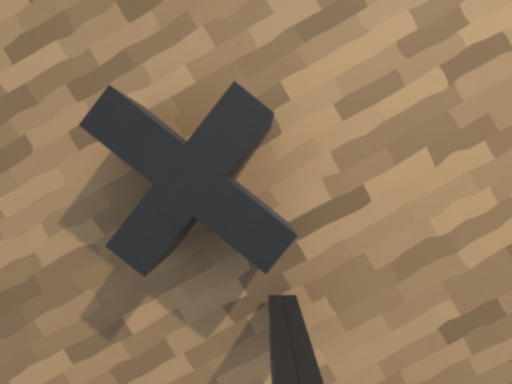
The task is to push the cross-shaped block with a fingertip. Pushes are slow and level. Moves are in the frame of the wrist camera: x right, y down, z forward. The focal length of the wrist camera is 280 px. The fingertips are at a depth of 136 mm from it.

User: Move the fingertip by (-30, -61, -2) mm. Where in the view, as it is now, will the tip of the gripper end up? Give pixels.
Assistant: (219, 190)

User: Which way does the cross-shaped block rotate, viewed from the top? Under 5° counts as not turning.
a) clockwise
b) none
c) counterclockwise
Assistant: c
